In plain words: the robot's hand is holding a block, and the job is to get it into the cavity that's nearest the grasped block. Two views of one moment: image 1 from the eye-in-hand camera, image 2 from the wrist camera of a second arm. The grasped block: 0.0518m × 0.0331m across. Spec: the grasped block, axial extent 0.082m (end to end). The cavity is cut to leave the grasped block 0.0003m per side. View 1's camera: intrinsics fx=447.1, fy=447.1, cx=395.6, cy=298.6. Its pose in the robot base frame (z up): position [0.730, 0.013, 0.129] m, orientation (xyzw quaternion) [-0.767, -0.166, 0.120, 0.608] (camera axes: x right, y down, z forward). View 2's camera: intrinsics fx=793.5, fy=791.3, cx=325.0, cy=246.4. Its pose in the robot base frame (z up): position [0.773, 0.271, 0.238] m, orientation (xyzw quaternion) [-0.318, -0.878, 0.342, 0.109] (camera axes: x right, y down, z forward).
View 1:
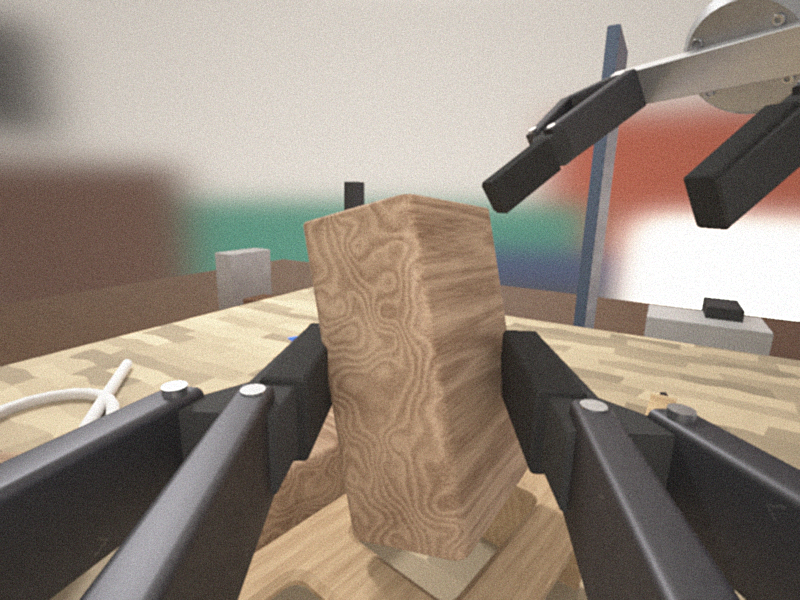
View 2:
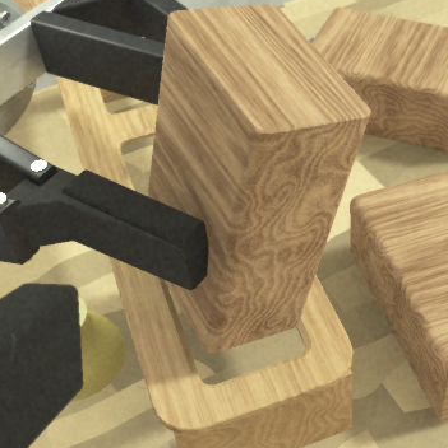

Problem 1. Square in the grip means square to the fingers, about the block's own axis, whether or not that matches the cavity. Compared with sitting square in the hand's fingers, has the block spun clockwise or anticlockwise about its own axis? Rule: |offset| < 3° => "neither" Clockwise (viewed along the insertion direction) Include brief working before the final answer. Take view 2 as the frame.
Across its tip, its midline runs from (172,293) to (263,268)
Square in the fingers, that would run from (189,309) to (246,253)
So it's rolled about 29° clockwise
Answer: clockwise

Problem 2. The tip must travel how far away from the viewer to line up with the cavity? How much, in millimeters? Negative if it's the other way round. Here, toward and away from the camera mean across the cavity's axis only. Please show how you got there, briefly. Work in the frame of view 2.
View 2: tip at (219,280), cavity at (230,304)
View 1: tip at (448,498), cavity at (452,511)
Let g be the gap along the axis, d the offset away from view 2's camera, and s the offset to the right in view 2
s ≈ -2.2 mm
In view 2 it looks 8.3 mm out along the axis: 0.63 g + 0.78 d + 0.01 s = 8.3
In view 1 it looks 3.1 mm out along the axis: 0.78 g - 0.47 d + 0.4 s = 3.1
Solving: g = 7.8 mm, d = 4.4 mm
Answer: -4.4

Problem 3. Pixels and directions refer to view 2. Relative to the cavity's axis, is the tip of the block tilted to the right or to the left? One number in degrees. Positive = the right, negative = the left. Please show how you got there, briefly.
Tip at (219,280)
50 mm back along its center line: (245,160)
If it were straight, that would be at (196,163)
The difference has a component of 49.2 px to the right
At about 3.67 px/mm, that's 49.2 / 3.67 = 13.4 mm
Its back end leans asin(13.4 / 50) = 16° that way, so its tip points to the left
Answer: -16

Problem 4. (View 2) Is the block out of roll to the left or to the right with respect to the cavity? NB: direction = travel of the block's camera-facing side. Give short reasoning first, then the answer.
Across its tip, its midline runs from (172,293) to (263,268)
Matched to the cavity, that would run from (169,286) to (266,274)
So it's rolled about 9° to the right
Answer: right

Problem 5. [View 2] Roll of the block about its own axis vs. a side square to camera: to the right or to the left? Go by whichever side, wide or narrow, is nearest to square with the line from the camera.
right
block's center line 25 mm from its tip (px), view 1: (435,413)
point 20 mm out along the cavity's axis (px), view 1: (455,451)
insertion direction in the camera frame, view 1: [-0.02, 0.97, 0.23]
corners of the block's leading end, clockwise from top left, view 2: (140,237), (228,217), (300,325), (208,355)
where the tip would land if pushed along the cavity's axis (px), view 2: (222,295)
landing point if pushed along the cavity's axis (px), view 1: (447,521)
